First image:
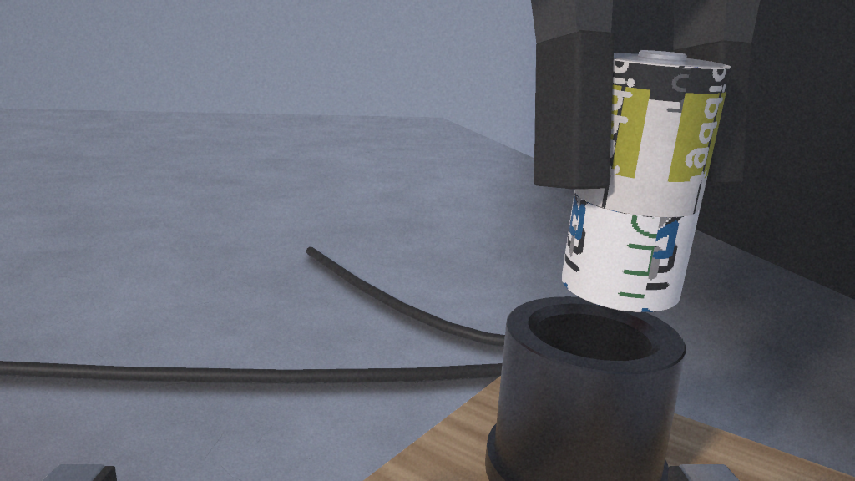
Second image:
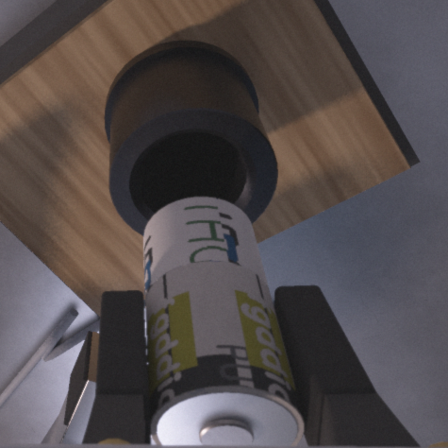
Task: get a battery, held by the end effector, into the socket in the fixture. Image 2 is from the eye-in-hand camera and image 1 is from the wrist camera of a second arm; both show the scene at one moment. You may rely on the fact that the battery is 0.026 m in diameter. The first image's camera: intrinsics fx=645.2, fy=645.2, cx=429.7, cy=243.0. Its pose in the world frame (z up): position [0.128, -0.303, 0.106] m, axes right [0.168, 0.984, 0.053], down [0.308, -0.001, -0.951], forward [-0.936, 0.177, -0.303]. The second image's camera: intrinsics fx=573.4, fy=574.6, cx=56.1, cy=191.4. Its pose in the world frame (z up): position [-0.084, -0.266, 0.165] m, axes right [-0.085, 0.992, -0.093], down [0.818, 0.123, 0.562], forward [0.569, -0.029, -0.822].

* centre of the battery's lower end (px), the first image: [619, 287]
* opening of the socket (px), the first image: [593, 329]
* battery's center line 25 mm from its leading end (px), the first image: [639, 180]
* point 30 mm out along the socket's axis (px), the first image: [610, 209]
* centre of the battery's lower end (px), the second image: [197, 238]
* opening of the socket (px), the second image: [191, 183]
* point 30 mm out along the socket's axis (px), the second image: [206, 262]
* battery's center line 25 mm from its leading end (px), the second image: [209, 319]
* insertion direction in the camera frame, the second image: [0.09, -0.56, 0.82]
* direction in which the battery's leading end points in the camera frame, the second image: [0.10, -0.61, 0.79]
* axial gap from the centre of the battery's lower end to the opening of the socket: 13.6 mm
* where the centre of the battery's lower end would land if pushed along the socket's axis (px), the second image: [191, 205]
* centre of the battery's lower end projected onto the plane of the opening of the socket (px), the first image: [611, 341]
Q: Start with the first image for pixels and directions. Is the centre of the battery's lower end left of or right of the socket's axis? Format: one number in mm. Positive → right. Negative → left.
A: +4.3
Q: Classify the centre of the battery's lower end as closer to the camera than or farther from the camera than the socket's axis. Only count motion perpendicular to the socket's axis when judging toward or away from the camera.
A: closer
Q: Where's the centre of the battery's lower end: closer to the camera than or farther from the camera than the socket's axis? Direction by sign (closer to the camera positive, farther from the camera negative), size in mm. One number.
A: +5.2
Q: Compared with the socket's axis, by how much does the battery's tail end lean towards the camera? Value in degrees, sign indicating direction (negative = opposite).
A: +3
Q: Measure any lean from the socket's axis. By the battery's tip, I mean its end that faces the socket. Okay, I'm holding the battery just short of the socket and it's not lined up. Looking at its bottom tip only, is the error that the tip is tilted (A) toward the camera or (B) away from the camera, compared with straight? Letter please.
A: B
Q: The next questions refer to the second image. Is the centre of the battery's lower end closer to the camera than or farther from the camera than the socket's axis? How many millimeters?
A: 6.7 mm farther
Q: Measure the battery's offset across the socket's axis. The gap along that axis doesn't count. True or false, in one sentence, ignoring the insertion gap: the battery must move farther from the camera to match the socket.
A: False, it must not move farther from the camera.
